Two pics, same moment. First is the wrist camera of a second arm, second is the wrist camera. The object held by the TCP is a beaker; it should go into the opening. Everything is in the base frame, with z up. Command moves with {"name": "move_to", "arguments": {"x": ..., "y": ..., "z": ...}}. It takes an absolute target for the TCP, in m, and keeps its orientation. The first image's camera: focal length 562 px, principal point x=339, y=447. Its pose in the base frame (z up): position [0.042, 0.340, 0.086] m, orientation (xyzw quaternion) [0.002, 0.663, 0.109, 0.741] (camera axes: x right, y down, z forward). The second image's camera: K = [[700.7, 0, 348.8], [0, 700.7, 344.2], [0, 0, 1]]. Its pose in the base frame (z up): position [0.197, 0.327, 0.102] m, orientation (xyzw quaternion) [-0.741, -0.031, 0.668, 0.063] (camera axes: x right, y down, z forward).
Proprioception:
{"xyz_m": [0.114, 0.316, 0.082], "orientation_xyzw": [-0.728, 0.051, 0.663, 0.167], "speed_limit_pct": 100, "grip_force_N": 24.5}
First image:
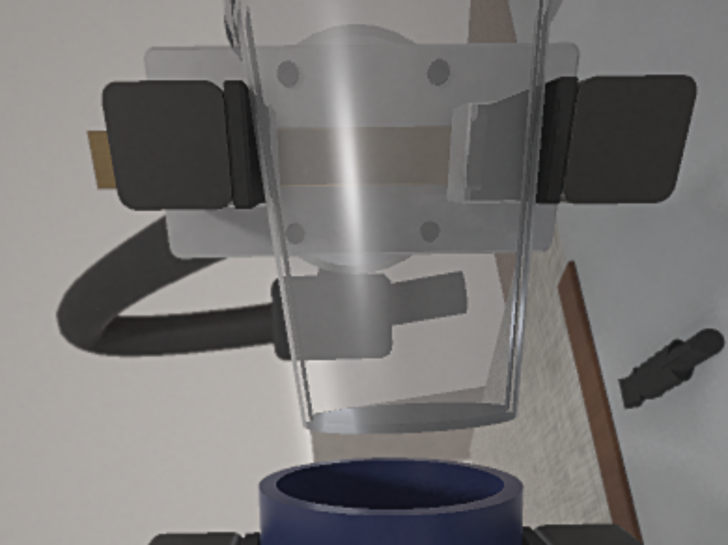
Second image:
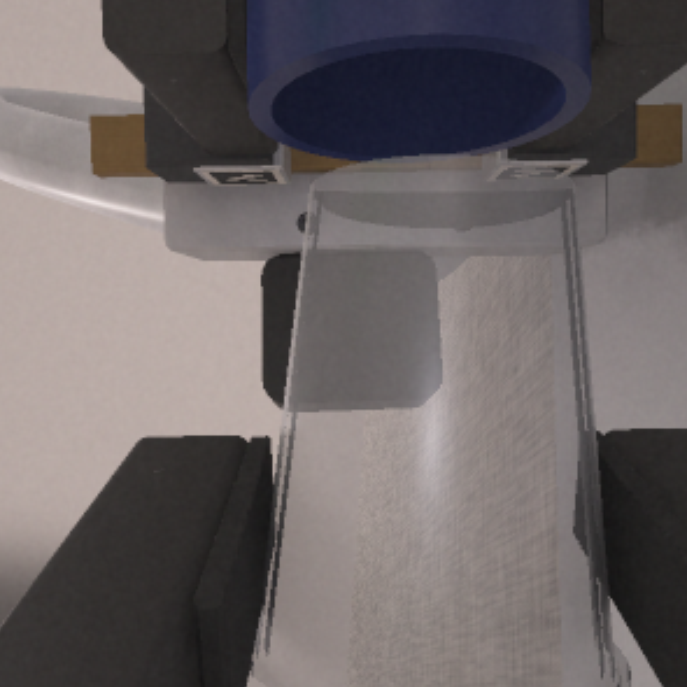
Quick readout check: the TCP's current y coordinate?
0.316
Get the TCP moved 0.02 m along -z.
{"name": "move_to", "arguments": {"x": 0.114, "y": 0.316, "z": 0.062}}
